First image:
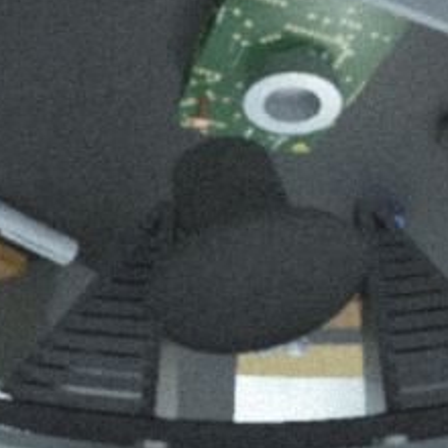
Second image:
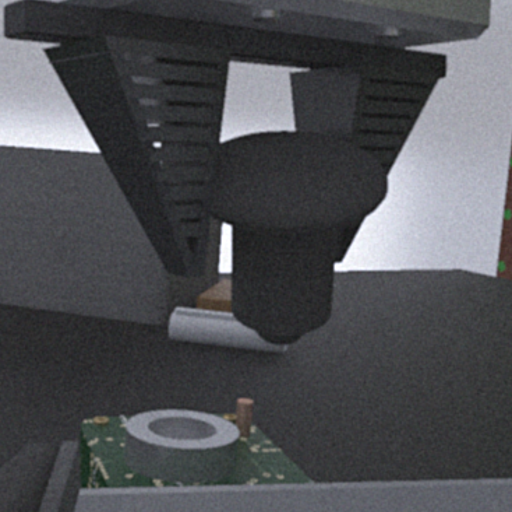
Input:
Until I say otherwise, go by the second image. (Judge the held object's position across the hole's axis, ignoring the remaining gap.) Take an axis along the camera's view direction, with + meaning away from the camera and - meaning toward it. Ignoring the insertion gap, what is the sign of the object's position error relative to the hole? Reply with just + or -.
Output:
+

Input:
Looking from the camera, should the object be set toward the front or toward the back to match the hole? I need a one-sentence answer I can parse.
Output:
It should be set toward the front.

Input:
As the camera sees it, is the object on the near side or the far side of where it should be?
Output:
the far side

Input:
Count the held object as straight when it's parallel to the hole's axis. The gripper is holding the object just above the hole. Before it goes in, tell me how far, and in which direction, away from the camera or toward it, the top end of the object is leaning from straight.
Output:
21 degrees, toward the camera

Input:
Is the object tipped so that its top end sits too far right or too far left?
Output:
left

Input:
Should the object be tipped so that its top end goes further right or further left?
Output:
right

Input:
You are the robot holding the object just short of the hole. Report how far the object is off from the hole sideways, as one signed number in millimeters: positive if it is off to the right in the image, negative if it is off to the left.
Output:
+20.8 mm
